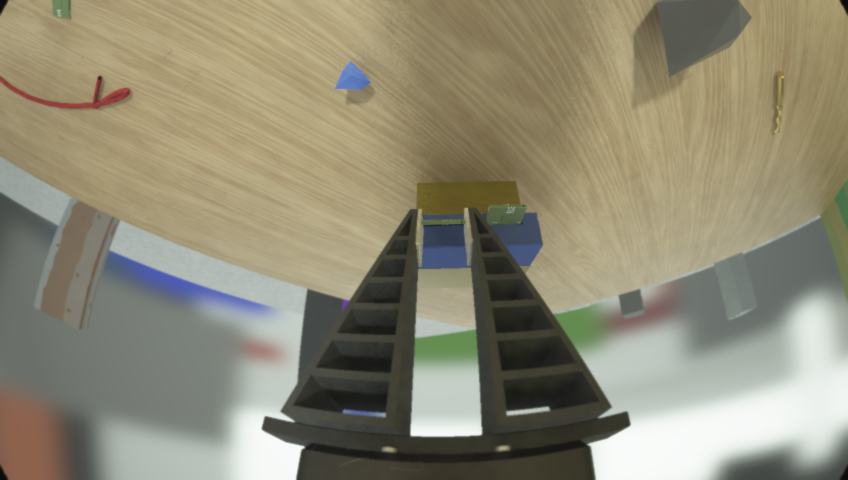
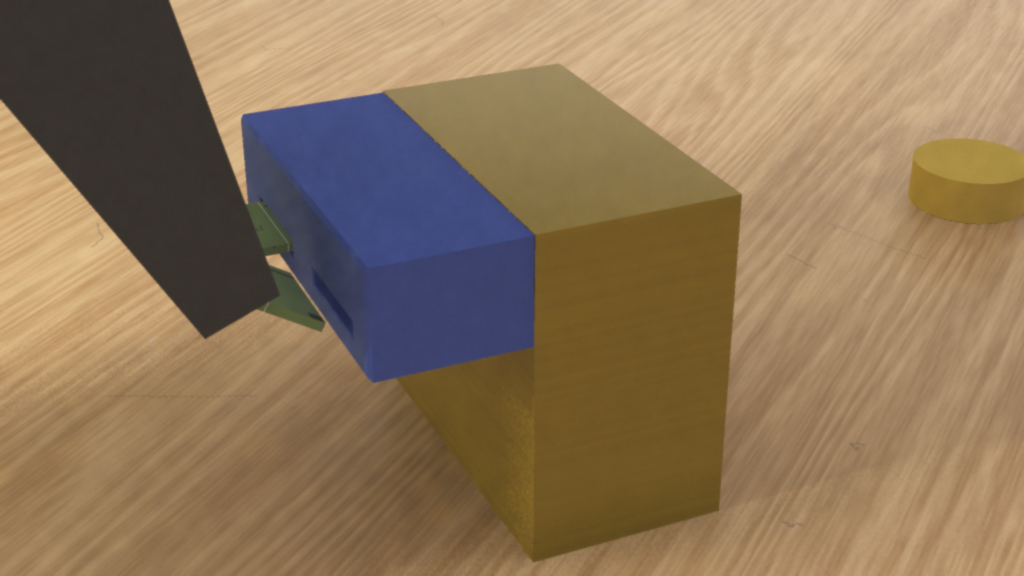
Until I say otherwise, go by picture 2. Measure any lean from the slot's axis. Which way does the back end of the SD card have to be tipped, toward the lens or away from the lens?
Away from the lens
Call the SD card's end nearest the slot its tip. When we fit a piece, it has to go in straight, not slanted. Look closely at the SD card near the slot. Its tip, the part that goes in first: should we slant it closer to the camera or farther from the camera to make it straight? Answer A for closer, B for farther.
A
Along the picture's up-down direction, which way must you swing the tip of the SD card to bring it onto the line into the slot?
Upward
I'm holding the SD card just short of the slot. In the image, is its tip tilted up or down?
Down
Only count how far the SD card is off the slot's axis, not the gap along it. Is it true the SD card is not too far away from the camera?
Yes
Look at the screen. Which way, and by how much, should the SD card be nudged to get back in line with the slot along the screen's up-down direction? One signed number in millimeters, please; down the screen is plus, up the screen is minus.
+1.2 mm
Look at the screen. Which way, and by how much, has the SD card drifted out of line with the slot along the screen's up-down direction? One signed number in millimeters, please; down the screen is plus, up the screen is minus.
-1.2 mm
